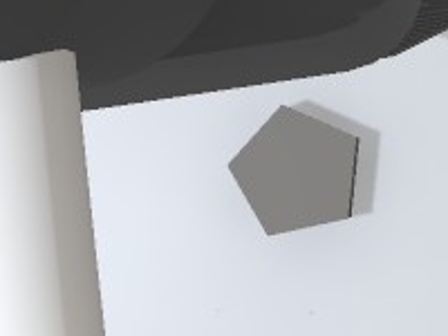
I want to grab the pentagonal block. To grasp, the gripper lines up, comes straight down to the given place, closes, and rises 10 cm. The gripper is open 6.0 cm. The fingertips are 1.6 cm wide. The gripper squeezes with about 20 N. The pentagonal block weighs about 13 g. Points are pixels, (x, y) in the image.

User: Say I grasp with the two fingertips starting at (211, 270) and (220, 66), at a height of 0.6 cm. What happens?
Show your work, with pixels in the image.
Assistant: Way in: clear.
The fingers overlap it by 0.9 cm from their tips.
They only catch its edge, so the first finger pushes it aside.
Answer: A finger catches its edge, and pushes it aside.
